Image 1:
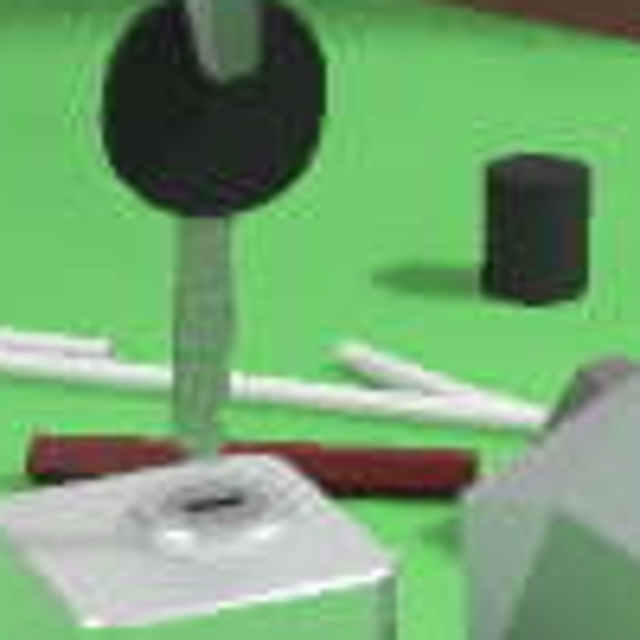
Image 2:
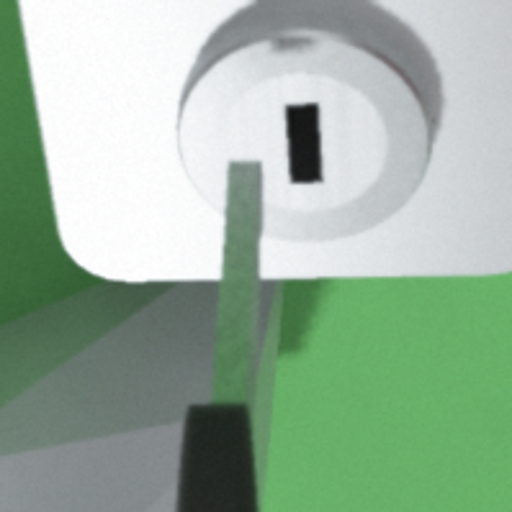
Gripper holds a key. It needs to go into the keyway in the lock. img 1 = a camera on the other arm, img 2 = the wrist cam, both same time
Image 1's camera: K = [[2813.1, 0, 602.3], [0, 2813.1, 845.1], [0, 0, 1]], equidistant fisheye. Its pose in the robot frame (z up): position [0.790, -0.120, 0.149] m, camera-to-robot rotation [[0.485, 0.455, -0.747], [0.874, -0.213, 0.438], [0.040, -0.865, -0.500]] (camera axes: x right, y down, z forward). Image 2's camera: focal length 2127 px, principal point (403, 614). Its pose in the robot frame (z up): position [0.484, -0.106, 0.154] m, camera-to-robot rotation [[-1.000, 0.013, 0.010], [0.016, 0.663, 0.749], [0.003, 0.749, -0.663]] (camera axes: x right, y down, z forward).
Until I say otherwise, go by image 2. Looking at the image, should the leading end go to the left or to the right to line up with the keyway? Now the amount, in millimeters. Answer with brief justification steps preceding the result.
Leading end at (247, 172), keyway at (304, 143)
Gap along the axis ≈ 7.9 mm
Pushed straight in, it lands at (252, 111)
Its miss has a component of 53.7 px to the left
Scale that way ≈ 12.6 px/mm
Offset = 53.7 / 12.6 = 4.3 mm
Final answer: 4.3 mm right
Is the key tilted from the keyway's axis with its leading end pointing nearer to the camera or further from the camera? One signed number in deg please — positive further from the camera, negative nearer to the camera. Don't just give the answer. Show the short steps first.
If it were straight, the key would be seen about 37° from end-on
It's seen about 40° from end-on
Its rear end leans 40 - 37 = 3° further from the camera, so its leading end points nearer to the camera
Final answer: -3
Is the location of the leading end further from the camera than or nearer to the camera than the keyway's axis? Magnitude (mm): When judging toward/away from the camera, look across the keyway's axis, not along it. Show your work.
Image 2: leading end at (247, 172), keyway at (304, 143)
Image 1: leading end at (201, 460), keyway at (214, 504)
Let g be the gap along the axis, d the offset away from image 2's camera, and s the offset to the right in image 2
s ≈ -4.3 mm
In image 2 it looks 2.4 mm out along the axis: 0.59 g + 0.81 d + 0.02 s = 2.4
In image 1 it looks 5.4 mm out along the axis: 0.92 g + 0.1 d + 0.38 s = 5.4
Solving: g = 7.9 mm, d = -2.7 mm
Final answer: 2.7 mm nearer
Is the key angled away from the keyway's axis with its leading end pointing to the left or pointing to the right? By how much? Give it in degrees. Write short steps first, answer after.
Leading end at (247, 172)
30 mm back along its center line: (231, 459)
If it were straight, that would be at (227, 443)
The difference has a component of 4.2 px to the right
At about 14.86 px/mm, that's 4.2 / 14.86 = 0.3 mm
Its rear end leans asin(0.3 / 30) = 1° that way, so its leading end points to the left
Final answer: 1 degree left
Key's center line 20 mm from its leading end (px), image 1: (206, 301)
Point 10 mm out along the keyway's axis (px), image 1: (213, 428)
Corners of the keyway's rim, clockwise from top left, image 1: (181, 505), (240, 495), (248, 503), (189, 514)
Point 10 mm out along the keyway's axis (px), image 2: (300, 221)
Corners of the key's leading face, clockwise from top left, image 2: (231, 161), (262, 160), (263, 183), (233, 183)
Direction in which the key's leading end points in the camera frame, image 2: [-0.01, -0.78, 0.62]
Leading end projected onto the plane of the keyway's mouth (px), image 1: (202, 520)
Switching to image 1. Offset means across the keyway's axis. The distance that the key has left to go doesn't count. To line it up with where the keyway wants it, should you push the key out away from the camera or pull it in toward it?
Push out
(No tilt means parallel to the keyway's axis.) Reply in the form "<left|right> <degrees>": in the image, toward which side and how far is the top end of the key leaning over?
right 3
